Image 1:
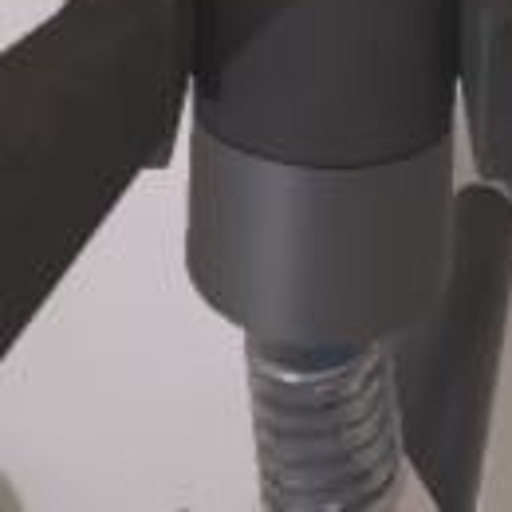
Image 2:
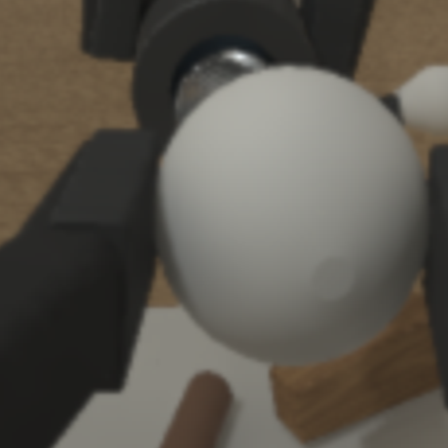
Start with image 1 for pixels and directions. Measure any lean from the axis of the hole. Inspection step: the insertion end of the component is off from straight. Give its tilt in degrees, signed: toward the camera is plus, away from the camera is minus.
-2.5°
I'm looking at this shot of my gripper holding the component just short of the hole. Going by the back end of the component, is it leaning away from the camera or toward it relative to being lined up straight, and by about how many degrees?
Toward the camera, 2.5°
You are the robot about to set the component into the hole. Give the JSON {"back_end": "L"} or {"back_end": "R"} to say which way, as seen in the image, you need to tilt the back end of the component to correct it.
{"back_end": "L"}
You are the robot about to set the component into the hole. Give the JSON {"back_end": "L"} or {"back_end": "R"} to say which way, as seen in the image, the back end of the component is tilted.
{"back_end": "R"}
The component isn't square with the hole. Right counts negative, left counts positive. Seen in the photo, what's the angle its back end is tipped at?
-9.7°
